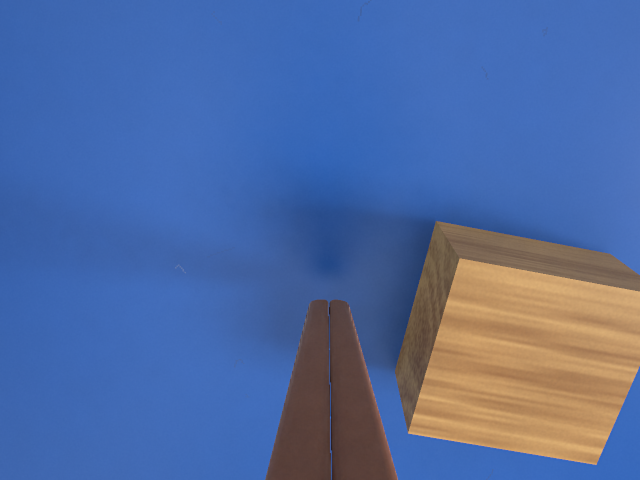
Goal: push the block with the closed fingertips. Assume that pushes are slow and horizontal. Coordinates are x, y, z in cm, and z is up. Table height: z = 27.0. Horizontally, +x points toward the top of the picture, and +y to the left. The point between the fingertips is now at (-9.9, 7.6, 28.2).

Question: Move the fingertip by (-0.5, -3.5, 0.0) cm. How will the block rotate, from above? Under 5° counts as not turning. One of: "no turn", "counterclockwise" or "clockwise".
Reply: no turn
